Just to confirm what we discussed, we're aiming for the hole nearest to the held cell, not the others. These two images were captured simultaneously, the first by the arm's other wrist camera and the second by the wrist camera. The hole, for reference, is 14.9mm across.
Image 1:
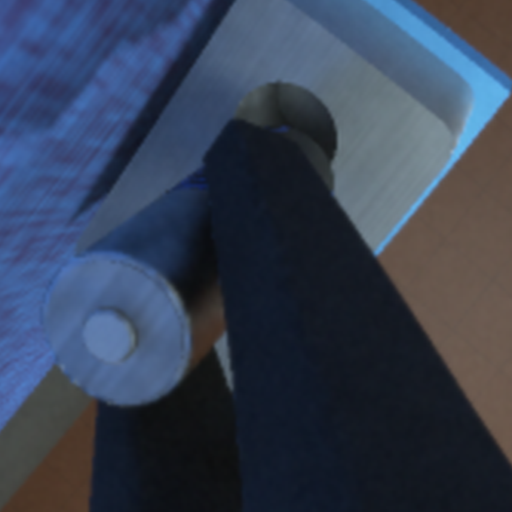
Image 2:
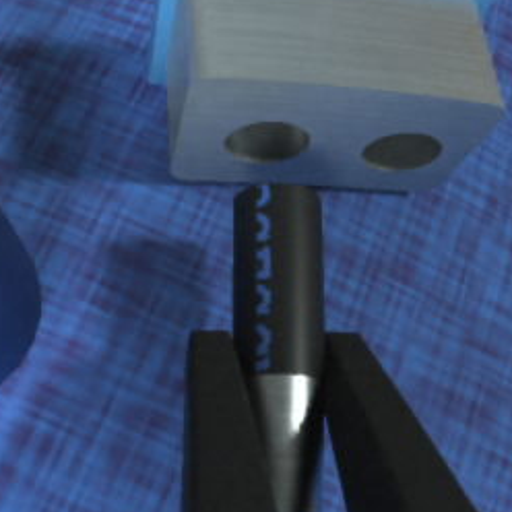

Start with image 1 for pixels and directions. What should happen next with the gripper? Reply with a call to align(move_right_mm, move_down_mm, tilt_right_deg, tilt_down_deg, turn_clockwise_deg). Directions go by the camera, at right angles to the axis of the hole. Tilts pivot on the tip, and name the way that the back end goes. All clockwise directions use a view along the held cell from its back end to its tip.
align(-3.2, -1.5, 1, 4, 0)
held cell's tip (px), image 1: [280, 181]
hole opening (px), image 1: [283, 135]
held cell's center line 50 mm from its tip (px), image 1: [113, 332]
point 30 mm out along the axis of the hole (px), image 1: [209, 212]
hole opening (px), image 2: [266, 143]
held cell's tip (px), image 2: [277, 199]
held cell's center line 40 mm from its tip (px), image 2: [276, 450]
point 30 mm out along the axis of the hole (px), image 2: [280, 310]
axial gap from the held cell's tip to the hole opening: 12.4 mm
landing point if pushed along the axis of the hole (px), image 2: [270, 133]
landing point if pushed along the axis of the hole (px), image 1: [305, 151]
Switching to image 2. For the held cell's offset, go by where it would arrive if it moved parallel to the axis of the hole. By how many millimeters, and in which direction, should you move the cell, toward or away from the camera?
3.5 mm away from the camera
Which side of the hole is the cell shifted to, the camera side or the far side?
The camera side, 3.5 mm.
